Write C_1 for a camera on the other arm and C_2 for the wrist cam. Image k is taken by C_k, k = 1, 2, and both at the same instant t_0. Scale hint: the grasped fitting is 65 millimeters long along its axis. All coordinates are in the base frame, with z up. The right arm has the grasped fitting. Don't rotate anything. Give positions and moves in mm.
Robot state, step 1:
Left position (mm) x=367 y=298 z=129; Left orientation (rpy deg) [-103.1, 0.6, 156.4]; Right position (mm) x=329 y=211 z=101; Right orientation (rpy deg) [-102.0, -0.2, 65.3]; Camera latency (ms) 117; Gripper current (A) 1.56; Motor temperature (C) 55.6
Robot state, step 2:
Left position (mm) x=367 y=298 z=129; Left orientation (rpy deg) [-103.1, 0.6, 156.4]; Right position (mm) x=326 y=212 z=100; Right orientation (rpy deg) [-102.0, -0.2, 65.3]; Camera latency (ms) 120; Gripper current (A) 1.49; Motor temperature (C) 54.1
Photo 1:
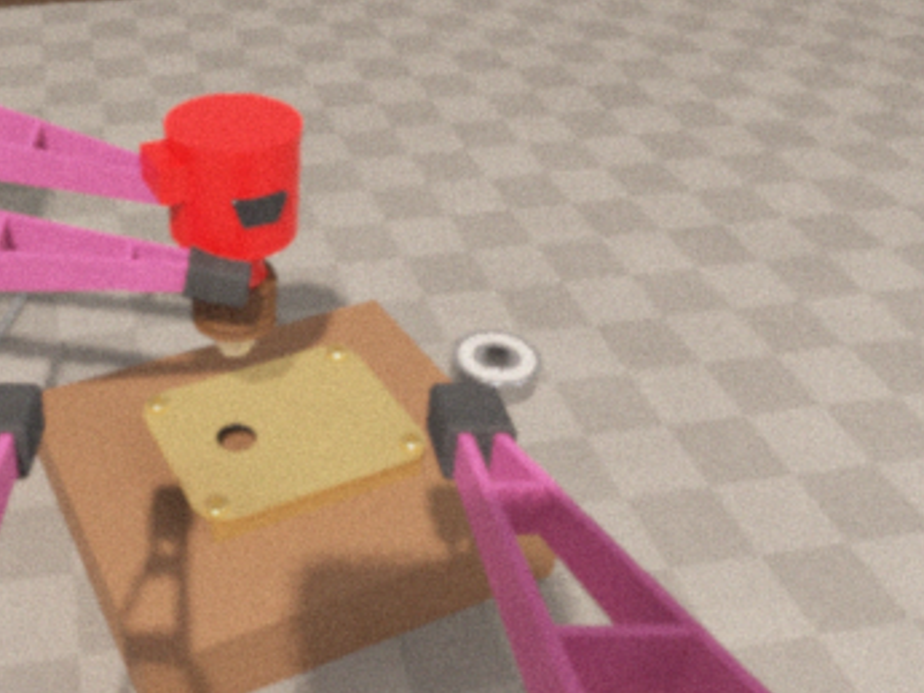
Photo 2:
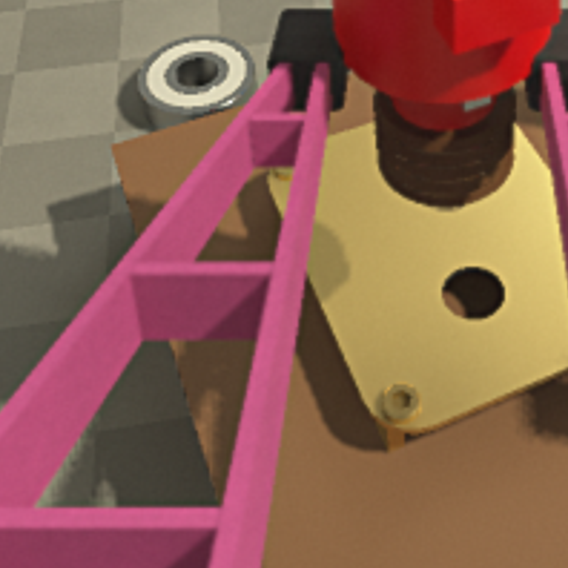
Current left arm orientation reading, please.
[-103.1, 0.6, 156.4]
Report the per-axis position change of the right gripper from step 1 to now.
x=-3 y=1 z=-1
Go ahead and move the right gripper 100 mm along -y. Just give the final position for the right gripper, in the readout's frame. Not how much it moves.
x=326 y=112 z=100
